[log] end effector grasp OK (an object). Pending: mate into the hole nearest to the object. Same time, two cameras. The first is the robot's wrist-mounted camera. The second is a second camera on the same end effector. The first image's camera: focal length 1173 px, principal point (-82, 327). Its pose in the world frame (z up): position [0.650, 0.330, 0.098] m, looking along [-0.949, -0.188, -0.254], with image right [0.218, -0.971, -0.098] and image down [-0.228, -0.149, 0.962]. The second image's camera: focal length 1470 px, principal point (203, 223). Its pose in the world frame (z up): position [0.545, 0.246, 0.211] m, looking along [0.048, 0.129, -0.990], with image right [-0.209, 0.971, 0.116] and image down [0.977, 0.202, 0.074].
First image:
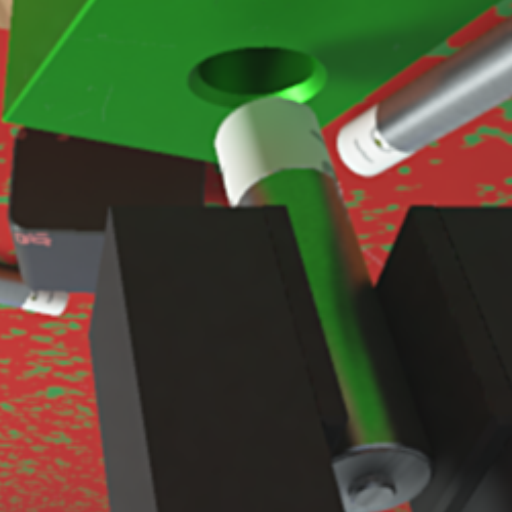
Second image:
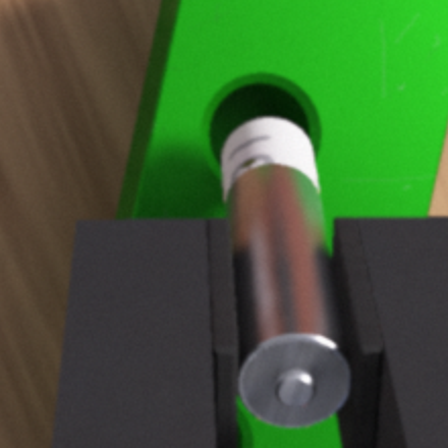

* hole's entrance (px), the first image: (255, 79)
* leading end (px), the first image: (265, 133)
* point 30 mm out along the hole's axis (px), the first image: (248, 343)
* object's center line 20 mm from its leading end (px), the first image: (306, 270)
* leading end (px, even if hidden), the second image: (266, 157)
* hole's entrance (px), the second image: (261, 134)
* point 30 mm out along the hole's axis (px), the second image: (307, 138)
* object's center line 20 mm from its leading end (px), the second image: (277, 246)
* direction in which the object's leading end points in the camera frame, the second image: [-0.02, -0.50, 0.86]
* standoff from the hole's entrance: 7.6 mm
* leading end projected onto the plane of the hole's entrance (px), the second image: (257, 155)
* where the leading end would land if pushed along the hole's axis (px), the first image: (267, 69)

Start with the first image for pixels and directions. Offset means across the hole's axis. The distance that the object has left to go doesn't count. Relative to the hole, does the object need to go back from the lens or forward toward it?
Back from the lens, 2.4 mm.

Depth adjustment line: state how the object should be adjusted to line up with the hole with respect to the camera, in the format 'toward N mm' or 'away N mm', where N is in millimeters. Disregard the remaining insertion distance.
away 2.4 mm

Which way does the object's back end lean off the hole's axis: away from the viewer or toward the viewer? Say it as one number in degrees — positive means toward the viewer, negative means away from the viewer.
+24

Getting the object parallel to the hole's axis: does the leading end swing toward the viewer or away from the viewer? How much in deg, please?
24° toward

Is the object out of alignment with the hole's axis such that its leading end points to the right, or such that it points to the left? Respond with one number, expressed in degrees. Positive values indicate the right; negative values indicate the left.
-11

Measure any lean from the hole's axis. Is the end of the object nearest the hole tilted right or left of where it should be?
left

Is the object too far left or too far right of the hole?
right

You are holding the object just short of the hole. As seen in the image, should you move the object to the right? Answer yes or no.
No
